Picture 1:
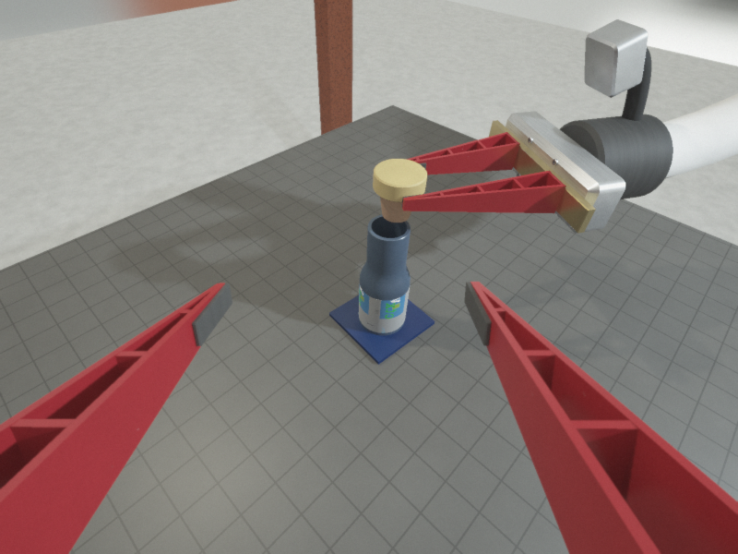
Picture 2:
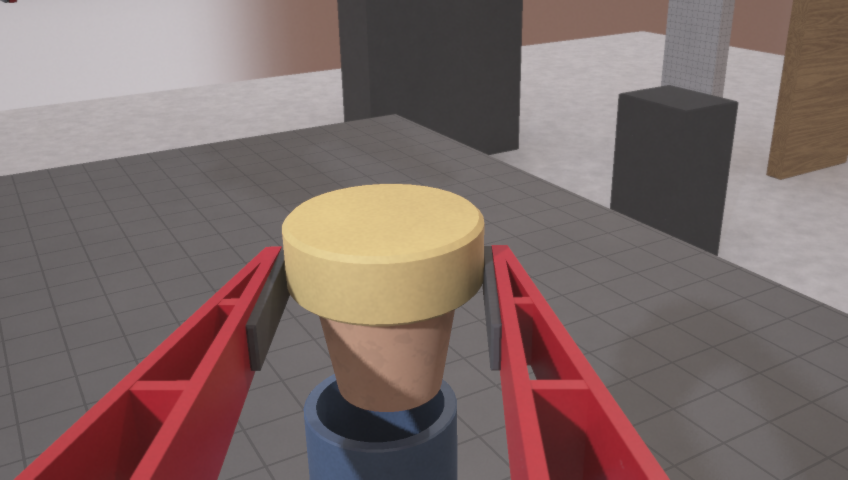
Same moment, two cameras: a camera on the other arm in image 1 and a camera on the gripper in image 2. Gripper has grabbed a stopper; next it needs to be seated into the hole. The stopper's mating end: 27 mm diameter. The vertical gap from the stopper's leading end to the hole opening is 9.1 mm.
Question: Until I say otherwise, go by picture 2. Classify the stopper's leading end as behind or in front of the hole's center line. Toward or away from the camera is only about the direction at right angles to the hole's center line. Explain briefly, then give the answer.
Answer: Picture 2: leading end at (390, 381), hole at (380, 402)
Picture 1: leading end at (396, 214), hole at (389, 226)
Let g be the gap along the axis, d the offset away from picture 2's camera, and s the offset to the right in picture 2
s ≈ 2.2 mm
In picture 2 it looks 4.1 mm out along the axis: 0.83 g + 0.56 d = 4.1
In picture 1 it looks 4.4 mm across the axis (right is positive): -0.9 d - 0.43 s = 4.4
Solving: g = 8.9 mm, d = -5.9 mm
So: in front
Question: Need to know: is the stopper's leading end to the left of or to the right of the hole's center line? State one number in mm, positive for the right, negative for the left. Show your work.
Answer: Leading end at (390, 381), hole at (380, 402)
Gap along the axis ≈ 9.1 mm
Pushed straight in, it lands at (391, 418)
Its miss has a component of 10.4 px to the right
Scale that way ≈ 4.7 px/mm
Offset = 10.4 / 4.7 = 2.2 mm
So: 2.2
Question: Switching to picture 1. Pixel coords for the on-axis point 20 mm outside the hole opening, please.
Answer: (390, 205)
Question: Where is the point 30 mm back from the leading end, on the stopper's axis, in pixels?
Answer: (399, 179)
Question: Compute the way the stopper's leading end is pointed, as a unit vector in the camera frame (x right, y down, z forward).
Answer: [-0.03, 0.71, 0.71]
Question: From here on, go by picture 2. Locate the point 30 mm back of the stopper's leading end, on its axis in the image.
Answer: (384, 248)
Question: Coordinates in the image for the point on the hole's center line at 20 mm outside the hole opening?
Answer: (376, 321)
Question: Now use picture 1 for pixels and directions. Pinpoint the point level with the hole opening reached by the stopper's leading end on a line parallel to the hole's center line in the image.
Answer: (395, 223)
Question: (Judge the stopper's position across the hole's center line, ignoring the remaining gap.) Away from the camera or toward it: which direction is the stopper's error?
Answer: Away from the camera.
